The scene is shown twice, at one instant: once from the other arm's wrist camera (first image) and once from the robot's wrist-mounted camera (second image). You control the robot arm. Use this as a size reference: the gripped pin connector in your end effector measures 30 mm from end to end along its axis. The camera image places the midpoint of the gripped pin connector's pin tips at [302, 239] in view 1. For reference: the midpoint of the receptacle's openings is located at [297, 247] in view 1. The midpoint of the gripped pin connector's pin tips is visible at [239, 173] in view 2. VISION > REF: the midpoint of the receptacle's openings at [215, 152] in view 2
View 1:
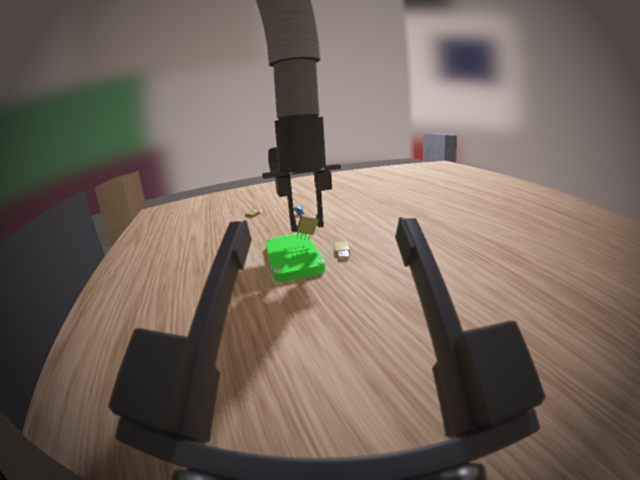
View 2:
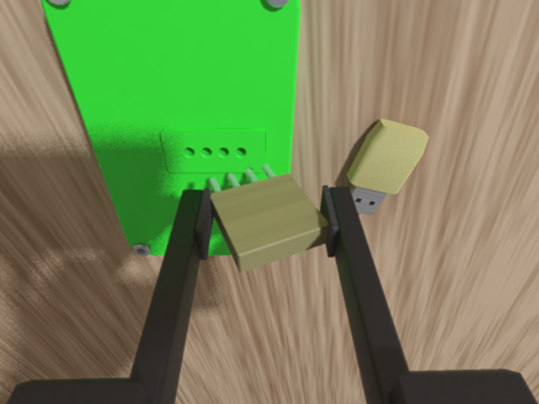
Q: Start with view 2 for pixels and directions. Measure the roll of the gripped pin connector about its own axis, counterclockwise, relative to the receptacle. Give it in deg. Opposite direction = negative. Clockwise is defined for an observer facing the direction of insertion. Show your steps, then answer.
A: Across its tip, its midline runs from [209, 181] to [267, 166]
Matched to the receptacle, that would run from [209, 180] to [267, 166]
So it's rolled about 1° counterclockwise
So: 1
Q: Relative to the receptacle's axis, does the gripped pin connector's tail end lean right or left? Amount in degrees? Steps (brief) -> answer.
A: Tip at [239, 173]
20 mm back along its center line: [268, 220]
If it were straight, that would be at [235, 224]
The difference has a component of 32.7 px right
At about 4.3 px/mm, that's 32.7 / 4.3 = 7.6 mm
Its tail end leans asin(7.6 / 20) = 22° that way, so its tip points left
So: 22° right
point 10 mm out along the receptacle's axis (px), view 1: [296, 240]
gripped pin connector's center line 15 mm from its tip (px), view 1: [306, 228]
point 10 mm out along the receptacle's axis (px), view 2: [211, 172]
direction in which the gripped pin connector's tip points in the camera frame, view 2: [-0.40, -0.61, 0.69]
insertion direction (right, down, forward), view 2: [-0.02, -0.64, 0.77]
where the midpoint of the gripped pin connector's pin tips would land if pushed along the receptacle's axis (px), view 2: [240, 153]
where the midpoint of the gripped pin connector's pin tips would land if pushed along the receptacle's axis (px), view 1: [303, 246]
